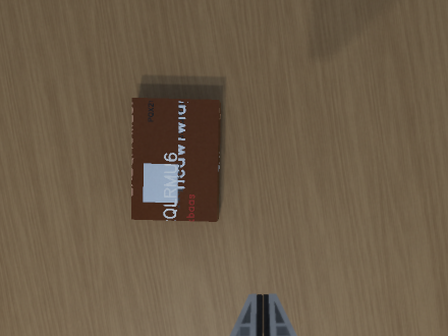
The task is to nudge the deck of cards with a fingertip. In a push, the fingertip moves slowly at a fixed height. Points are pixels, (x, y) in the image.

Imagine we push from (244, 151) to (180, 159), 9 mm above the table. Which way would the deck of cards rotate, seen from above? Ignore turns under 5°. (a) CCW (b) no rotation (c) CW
b
